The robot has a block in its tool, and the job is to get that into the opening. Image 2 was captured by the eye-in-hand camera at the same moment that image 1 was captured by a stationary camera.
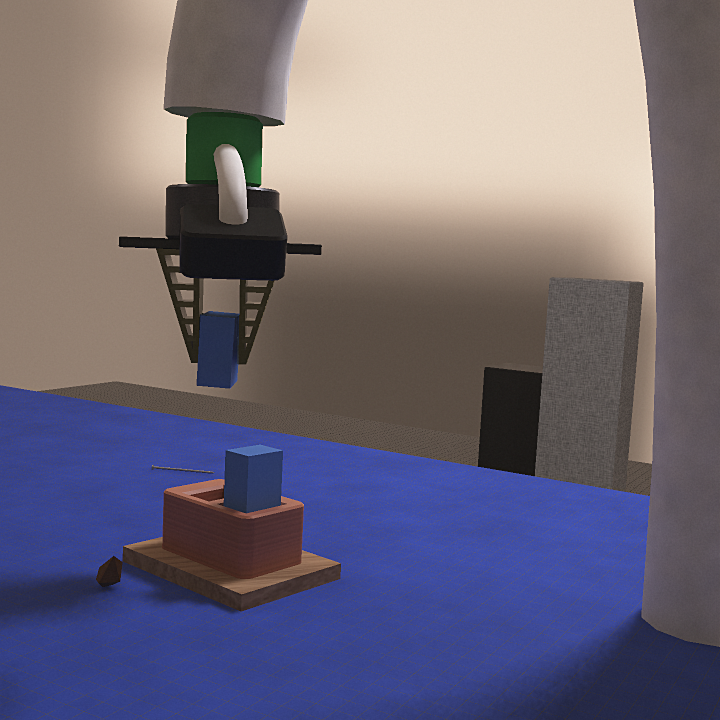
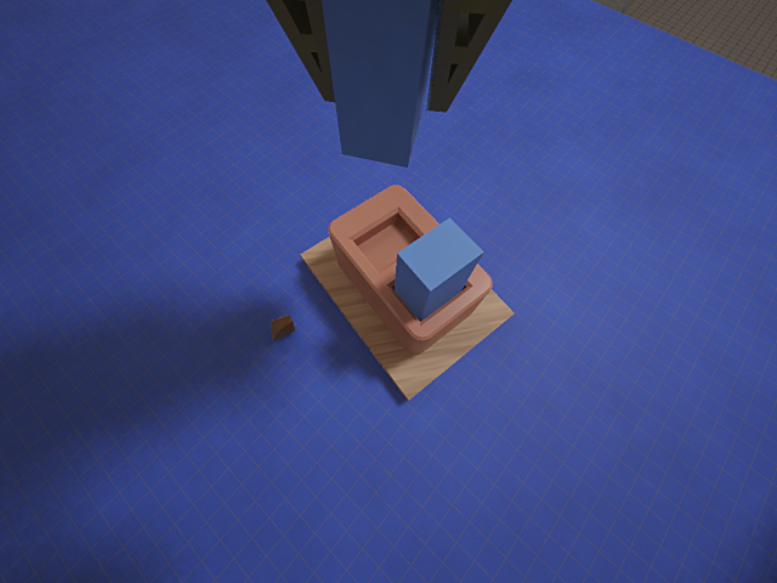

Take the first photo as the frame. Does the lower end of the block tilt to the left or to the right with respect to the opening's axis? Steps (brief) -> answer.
Lower end at (217, 383)
30 mm back along its center line: (220, 333)
If it were straight, that would be at (218, 332)
The difference has a component of 1.6 px to the right
At about 1.72 px/mm, that's 1.6 / 1.72 = 0.9 mm
Its top leans asin(0.9 / 30) = 2° that way, so its lower end points to the left
So: Left
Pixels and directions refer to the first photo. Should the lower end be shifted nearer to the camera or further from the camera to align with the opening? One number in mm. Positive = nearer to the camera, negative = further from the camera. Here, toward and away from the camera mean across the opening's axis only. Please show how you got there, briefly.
The first photo: lower end at (217, 383), opening at (216, 492)
The second photo: lower end at (385, 127), opening at (388, 238)
Let g be the gap along the axis, d the offset away from the first photo's camera, and s the offset to the right in the first photo
s ≈ -1.7 mm
In the first photo it looks 64.2 mm out along the axis: 0.97 g + 0.25 d = 64.2
In the second photo it looks 33.6 mm out along the axis: 0.53 g + 0.85 d - 0.03 s = 33.6
Solving: g = 66.7 mm, d = -2.1 mm
So: -2.1
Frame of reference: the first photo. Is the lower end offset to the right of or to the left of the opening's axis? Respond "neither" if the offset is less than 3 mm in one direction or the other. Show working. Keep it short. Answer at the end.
Lower end at (217, 383), opening at (216, 492)
Gap along the axis ≈ 66.9 mm
Pushed straight in, it lands at (213, 493)
Its miss has a component of 2.8 px to the left
Scale that way ≈ 1.68 px/mm
Offset = 2.8 / 1.68 = 1.7 mm
So: neither
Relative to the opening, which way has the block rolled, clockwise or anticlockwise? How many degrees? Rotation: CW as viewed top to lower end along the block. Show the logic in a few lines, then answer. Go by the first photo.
Across its lower end, its midline runs from (200, 381) to (233, 384)
Matched to the opening, that would run from (206, 380) to (228, 386)
So it's rolled about 40° anticlockwise
So: 40° anticlockwise
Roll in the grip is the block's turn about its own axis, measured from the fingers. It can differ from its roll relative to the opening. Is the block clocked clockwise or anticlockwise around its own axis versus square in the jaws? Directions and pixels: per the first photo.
Clockwise
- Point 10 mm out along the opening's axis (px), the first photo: (216, 476)
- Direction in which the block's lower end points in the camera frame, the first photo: [-0.09, 0.98, 0.15]
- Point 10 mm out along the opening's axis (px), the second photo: (388, 227)
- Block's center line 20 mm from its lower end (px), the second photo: (387, 59)
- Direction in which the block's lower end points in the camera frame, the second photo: [-0.04, 0.35, 0.94]
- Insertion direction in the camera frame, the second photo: [-0.01, 0.38, 0.93]
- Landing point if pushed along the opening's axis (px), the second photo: (385, 242)
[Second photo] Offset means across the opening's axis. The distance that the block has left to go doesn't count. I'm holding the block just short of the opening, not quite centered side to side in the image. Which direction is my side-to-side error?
Leftward.
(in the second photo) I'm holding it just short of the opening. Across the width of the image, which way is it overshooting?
To the left.
